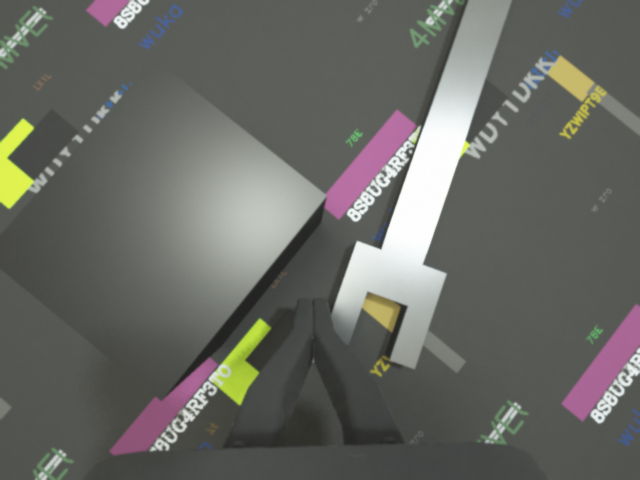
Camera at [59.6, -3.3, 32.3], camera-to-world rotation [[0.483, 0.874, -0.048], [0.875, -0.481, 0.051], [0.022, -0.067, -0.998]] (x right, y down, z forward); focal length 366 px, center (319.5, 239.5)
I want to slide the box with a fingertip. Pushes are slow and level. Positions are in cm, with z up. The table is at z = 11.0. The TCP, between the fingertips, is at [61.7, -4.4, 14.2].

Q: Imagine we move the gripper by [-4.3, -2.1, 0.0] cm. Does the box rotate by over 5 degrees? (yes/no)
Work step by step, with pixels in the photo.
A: The push goes from [312, 313] to [234, 257].
In the photo, it goes mostly left.
The center of mass is at [195, 234]. Projected to the push's height, it's at [201, 236].
The push's line passes through the center of mass.
Pushing left, through the center of mass, slides it with almost no turn.
Answer: no

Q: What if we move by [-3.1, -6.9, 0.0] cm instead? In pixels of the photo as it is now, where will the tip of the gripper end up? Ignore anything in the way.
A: [157, 325]

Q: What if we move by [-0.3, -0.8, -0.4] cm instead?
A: [295, 314]
